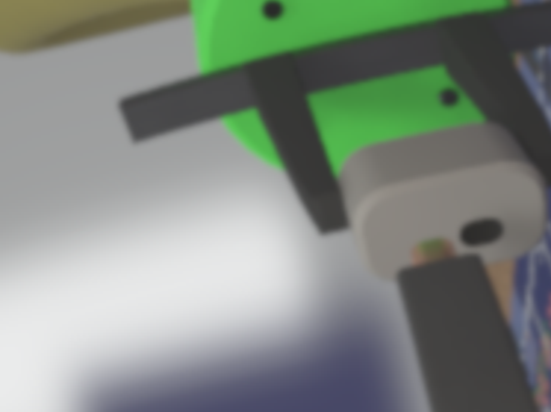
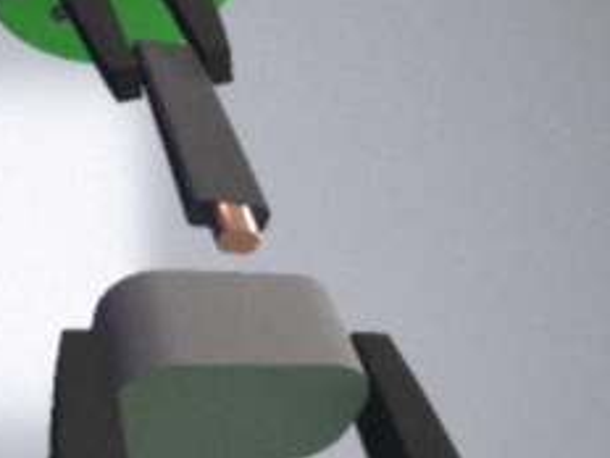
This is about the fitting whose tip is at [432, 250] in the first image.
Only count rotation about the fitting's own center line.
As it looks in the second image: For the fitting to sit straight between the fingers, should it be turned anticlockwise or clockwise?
anticlockwise
